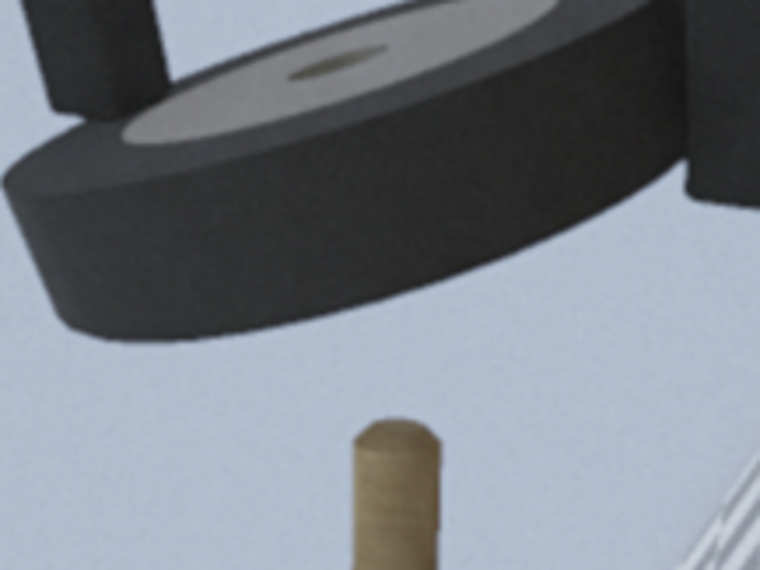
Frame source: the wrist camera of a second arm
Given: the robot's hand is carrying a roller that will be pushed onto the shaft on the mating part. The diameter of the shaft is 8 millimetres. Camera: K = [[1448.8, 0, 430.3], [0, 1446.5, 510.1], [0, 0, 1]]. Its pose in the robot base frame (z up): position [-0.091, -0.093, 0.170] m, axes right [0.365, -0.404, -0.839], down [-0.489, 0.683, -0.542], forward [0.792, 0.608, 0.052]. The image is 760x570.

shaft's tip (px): (397, 425)
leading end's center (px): (381, 202)
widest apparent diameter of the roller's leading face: 689 px
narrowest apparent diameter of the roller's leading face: 162 px
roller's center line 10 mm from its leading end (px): (345, 86)
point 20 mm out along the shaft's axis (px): (401, 194)
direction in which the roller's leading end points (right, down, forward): [0.28, 0.86, 0.42]
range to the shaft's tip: 12.8 cm
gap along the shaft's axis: 19.1 mm
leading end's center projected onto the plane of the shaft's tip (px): (379, 421)
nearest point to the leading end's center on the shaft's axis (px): (401, 204)

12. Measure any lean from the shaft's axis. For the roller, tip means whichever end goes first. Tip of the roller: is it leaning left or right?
Right.

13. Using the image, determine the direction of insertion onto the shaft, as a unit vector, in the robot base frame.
[-0.23, 0.85, -0.48]

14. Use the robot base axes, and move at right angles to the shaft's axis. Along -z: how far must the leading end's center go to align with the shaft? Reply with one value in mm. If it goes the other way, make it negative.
+1.7

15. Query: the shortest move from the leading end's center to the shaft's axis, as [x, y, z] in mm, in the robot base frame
[-0.6, -1.1, -1.7]

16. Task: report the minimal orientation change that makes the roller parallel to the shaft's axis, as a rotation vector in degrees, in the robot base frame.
[13, 10, 11]

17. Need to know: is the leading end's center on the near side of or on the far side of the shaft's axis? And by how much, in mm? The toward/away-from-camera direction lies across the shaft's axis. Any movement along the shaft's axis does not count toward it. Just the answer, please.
1.4 mm to the far side

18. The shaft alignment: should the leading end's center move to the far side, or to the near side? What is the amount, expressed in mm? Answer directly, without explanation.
1.4 mm to the near side

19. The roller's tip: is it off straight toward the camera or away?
Away, by 8°.
